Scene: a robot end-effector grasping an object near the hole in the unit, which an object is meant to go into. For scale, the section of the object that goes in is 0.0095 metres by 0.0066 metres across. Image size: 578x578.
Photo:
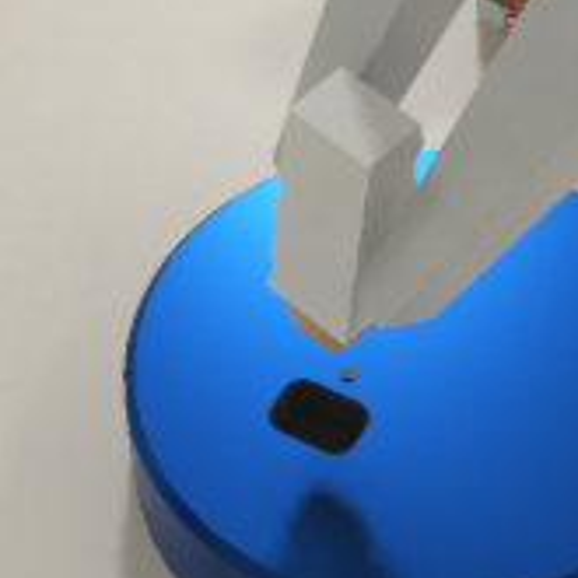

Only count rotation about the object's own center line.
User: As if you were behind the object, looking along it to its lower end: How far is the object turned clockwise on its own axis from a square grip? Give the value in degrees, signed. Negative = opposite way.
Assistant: -18.3
